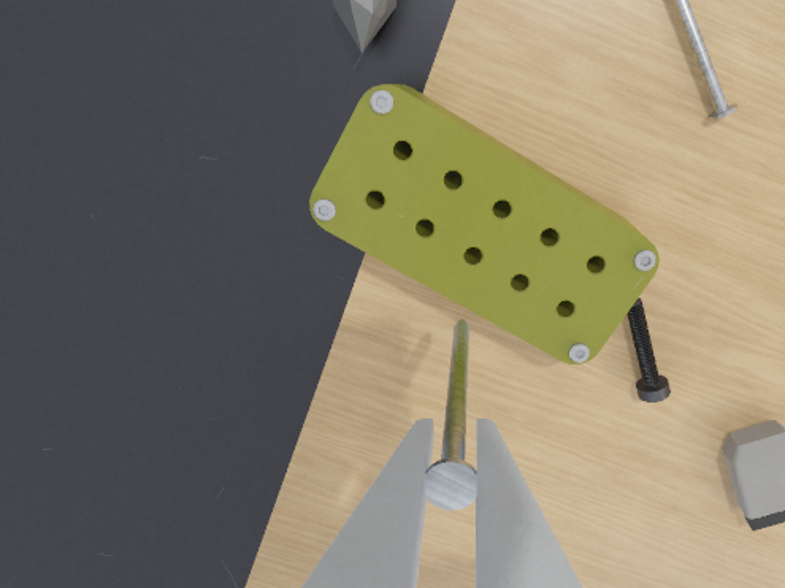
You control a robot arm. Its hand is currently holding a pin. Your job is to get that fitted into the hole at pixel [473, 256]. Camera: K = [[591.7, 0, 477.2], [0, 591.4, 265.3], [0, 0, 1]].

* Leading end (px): (462, 319)
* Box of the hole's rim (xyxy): [463, 247, 482, 265]
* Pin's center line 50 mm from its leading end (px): (455, 424)
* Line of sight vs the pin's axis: 22°
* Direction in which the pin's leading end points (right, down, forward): [0.00, -0.30, 0.96]
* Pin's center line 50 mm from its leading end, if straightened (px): (455, 424)
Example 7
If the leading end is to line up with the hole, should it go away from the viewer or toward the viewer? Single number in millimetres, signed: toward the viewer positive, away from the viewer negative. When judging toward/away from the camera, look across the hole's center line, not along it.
11.2
